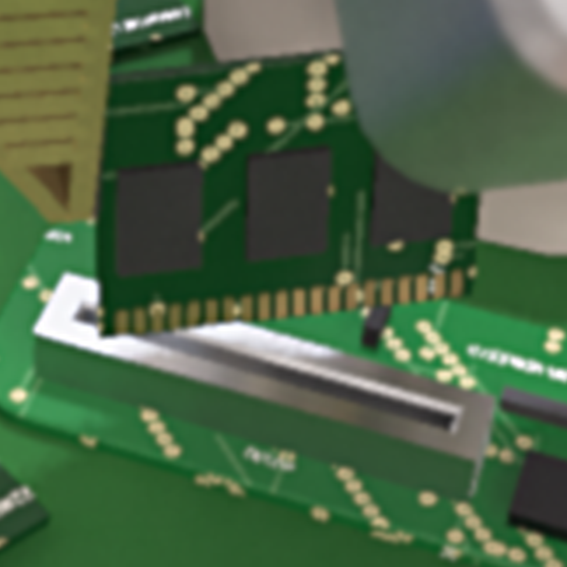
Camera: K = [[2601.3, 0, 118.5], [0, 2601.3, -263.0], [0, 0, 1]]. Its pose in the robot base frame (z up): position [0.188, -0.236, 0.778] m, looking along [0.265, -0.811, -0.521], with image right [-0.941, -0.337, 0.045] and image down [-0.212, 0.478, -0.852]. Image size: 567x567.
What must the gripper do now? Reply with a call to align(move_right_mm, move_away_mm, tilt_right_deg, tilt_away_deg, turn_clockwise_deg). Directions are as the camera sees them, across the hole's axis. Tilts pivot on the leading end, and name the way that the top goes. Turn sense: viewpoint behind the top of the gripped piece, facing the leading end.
align(-1.9, -2.4, 3, -1, 30)

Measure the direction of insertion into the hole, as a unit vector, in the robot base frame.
[0.00, 0.00, -1.00]

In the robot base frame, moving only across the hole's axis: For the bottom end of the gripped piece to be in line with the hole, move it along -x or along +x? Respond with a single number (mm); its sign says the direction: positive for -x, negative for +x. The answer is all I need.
-1.3

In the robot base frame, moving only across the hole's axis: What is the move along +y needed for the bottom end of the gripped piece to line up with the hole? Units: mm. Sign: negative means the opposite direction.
2.7

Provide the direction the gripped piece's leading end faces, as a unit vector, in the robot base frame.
[-0.05, 0.01, -1.00]

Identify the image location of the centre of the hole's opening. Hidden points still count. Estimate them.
[263, 364]

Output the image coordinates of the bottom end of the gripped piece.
[285, 314]

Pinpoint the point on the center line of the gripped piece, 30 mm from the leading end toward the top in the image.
[294, 99]

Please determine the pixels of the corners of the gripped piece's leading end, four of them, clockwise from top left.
[97, 332], [466, 287], [470, 296], [100, 342]

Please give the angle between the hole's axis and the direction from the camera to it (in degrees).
45°

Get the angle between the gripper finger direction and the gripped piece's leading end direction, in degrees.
3°

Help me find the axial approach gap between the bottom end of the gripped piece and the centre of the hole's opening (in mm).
5.6 mm

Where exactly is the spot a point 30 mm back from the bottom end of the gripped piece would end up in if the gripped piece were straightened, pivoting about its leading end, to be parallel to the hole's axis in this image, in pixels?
[307, 104]
